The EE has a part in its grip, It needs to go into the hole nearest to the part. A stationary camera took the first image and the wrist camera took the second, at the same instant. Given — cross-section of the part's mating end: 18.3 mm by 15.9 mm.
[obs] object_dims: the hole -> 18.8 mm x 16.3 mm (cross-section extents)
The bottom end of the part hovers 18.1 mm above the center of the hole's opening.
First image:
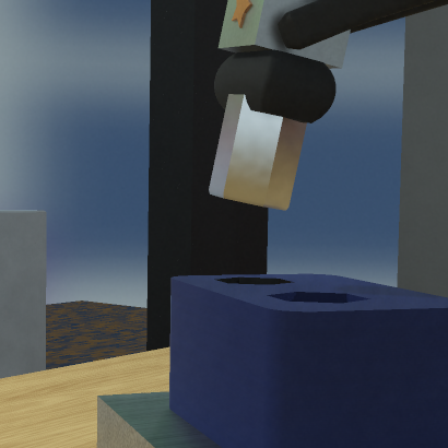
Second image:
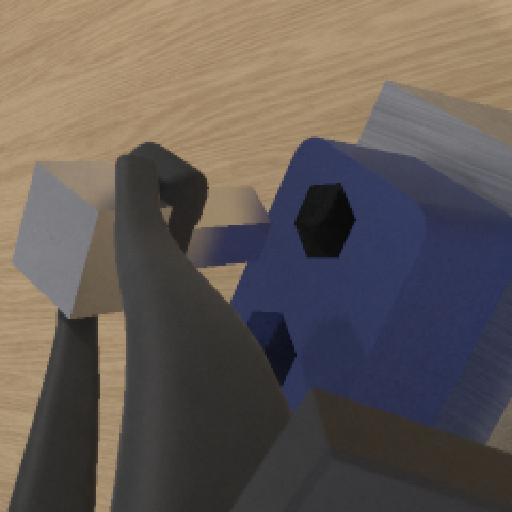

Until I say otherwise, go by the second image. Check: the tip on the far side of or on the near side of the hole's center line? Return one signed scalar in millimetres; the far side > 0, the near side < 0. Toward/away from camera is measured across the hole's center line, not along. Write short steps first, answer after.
The second image: tip at x=241, y=224, hole at x=323, y=221
The first image: tip at x=247, y=202, hole at x=254, y=280
Let g be the gap along the axis, d the offset away from the second image's camera, and s the offset downward in the second image
s ≈ 3.1 mm
In the second image it looks 16.9 mm out along the axis: 0.72 g + 0.7 d - 0.01 s = 16.9
In the first image it looks 17.4 mm out along the axis: 1.0 g - 0.07 d - 0.07 s = 17.4
Solving: g = 18.0 mm, d = 5.7 mm
Answer: 5.7
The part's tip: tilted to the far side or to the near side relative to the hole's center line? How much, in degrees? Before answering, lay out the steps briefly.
If it were straight, the part would be seen about 51° from end-on
It's seen about 44° from end-on
Its tail end leans 51 - 44 = 7° to the near side, so its tip points to the far side
Answer: 7° to the far side
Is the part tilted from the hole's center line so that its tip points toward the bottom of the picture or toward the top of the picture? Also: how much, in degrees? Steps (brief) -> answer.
Tip at x=241, y=224
30 mm back along its center line: x=133, y=232
If it were straight, that would be at x=123, y=209
The difference has a component of 21.8 px toward the bottom of the picture
At about 5.1 px/mm, that's 21.8 / 5.1 = 4.3 mm
Its tail end leans asin(4.3 / 30) = 8° that way, so its tip points toward the top of the picture
Answer: 8° up
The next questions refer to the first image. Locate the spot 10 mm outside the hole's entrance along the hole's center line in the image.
x=255, y=237
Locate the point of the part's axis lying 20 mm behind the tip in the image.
x=266, y=113
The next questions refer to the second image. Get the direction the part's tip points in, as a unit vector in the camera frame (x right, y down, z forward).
[0.78, -0.02, 0.62]
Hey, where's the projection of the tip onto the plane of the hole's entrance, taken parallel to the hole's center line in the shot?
x=304, y=232
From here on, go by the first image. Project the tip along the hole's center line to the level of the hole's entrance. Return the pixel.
x=246, y=283
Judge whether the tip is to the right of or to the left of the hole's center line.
left
